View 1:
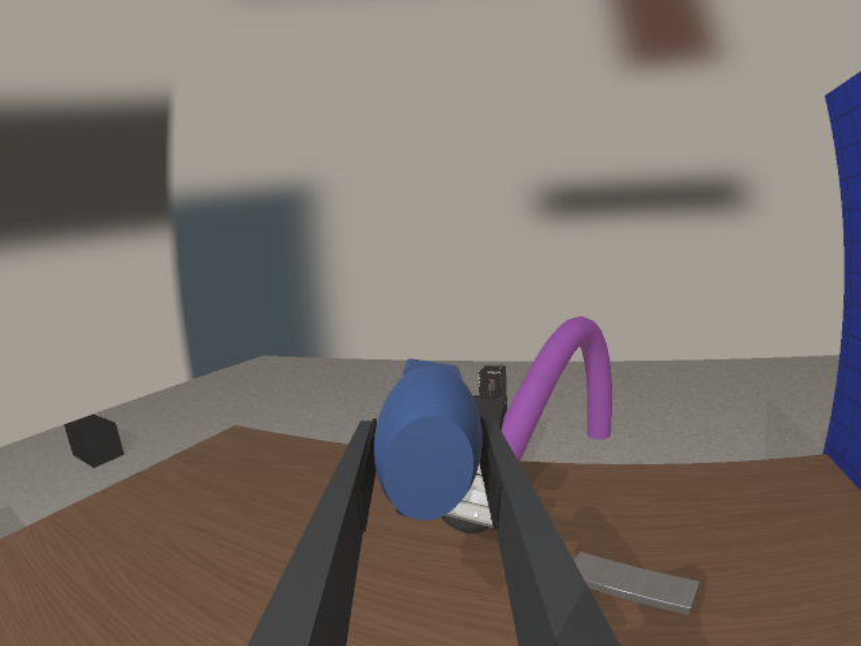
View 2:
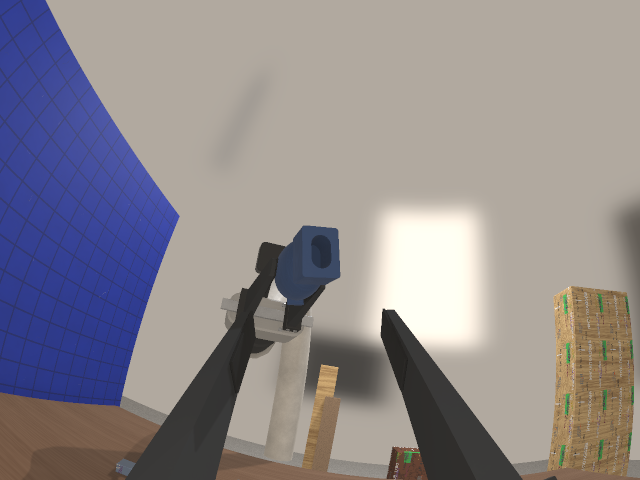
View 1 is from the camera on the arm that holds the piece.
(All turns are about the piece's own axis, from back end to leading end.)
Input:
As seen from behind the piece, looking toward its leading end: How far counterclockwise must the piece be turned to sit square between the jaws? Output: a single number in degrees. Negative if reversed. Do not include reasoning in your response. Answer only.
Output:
10
